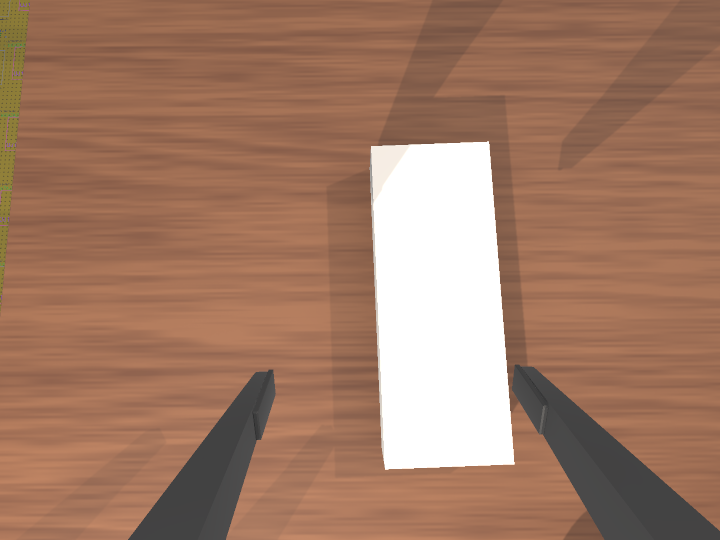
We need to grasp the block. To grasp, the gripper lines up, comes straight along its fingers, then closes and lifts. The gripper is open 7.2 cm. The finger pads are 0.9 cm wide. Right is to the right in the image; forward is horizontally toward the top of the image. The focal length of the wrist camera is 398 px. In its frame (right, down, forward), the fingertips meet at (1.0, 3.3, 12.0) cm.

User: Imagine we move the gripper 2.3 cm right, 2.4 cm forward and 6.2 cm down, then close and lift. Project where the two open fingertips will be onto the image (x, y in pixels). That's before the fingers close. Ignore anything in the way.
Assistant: (353, 305) and (509, 302)

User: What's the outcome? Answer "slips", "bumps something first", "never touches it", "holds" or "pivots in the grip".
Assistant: holds
